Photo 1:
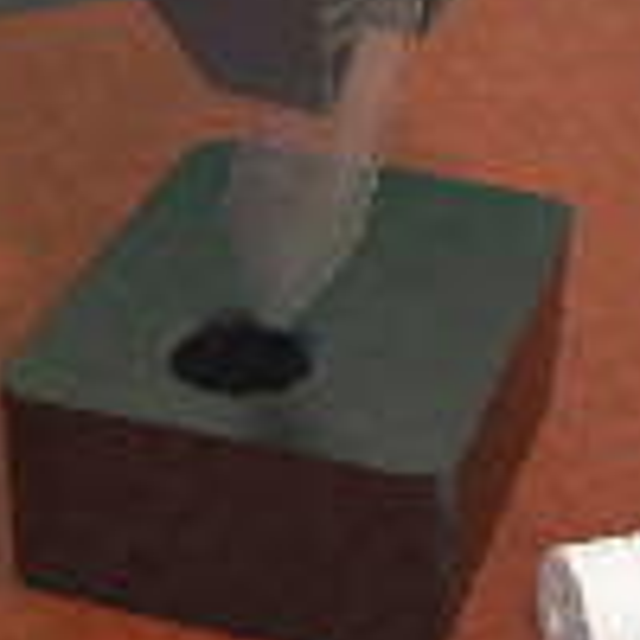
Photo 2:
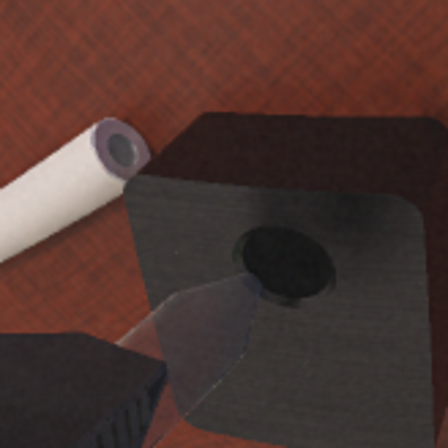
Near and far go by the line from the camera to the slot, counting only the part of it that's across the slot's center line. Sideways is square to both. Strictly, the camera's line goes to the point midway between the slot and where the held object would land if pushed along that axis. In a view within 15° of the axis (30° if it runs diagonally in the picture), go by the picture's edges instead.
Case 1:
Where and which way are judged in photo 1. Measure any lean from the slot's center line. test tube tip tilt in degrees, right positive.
-10
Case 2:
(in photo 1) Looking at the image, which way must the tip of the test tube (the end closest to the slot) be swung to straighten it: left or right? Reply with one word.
right
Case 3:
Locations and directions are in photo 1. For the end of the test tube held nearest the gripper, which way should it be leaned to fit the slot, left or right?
left
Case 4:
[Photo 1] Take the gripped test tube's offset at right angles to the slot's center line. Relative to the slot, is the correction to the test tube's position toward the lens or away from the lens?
Away from the lens
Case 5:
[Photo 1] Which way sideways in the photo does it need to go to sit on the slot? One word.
left
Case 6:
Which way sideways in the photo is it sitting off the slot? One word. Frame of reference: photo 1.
right
